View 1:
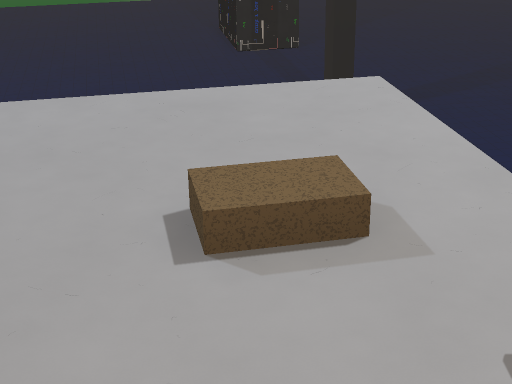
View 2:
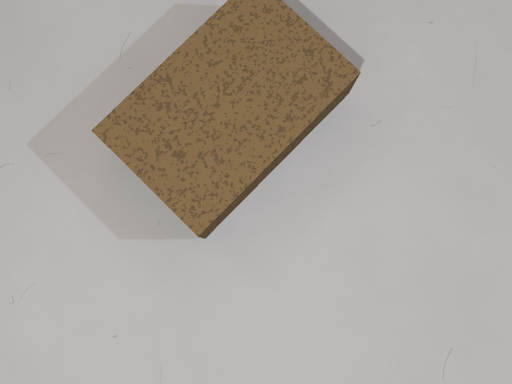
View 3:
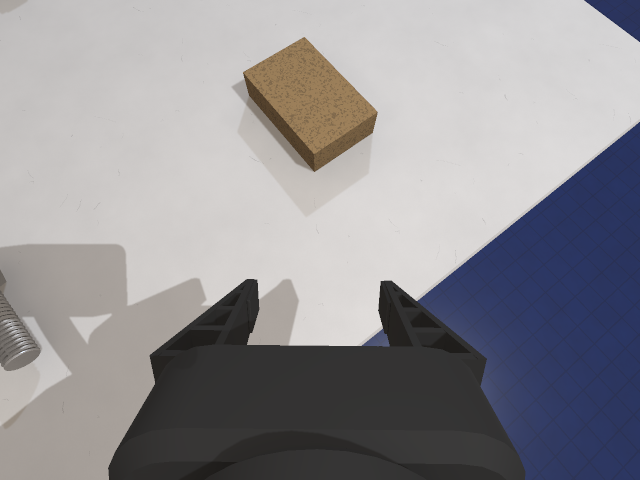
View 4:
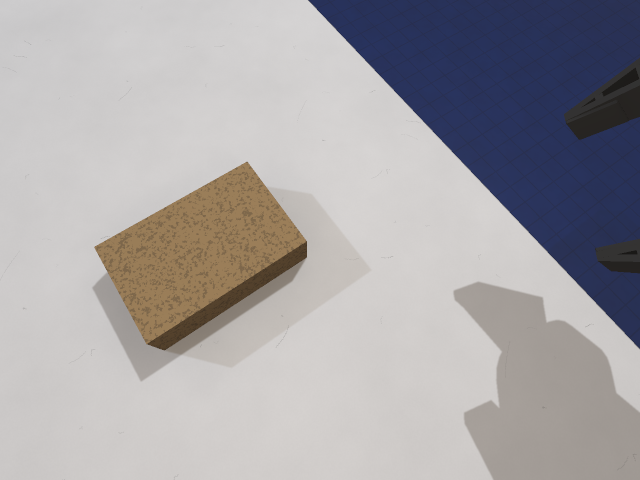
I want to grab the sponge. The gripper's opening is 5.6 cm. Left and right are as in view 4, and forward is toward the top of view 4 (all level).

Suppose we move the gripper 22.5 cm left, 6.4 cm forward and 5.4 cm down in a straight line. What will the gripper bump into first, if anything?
Nothing
